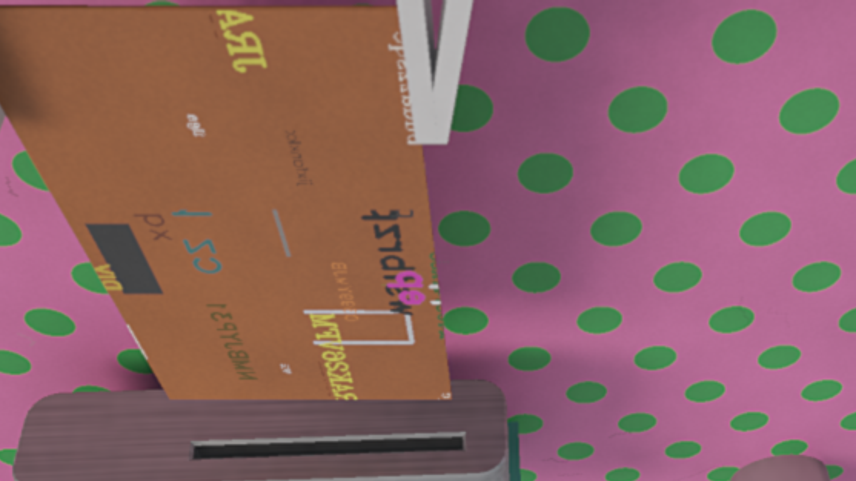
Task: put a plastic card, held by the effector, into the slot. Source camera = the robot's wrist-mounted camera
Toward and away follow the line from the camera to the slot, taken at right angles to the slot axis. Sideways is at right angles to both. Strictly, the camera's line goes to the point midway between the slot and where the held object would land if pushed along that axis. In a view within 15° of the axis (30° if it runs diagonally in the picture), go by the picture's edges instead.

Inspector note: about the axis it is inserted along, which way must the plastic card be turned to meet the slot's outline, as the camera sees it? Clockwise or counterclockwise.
counterclockwise
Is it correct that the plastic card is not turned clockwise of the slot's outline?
No
